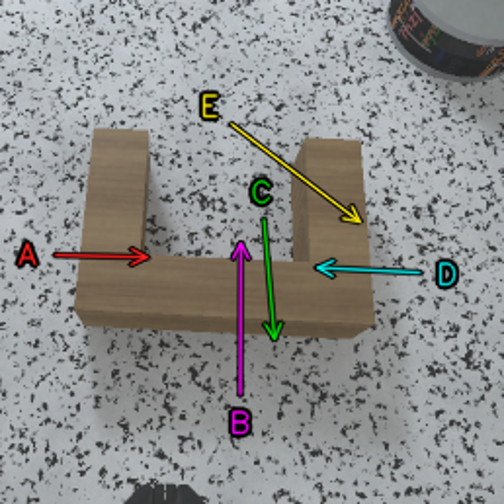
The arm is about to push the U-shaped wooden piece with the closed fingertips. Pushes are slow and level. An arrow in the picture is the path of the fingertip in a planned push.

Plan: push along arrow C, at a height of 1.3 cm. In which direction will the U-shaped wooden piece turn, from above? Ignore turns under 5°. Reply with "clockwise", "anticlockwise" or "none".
clockwise
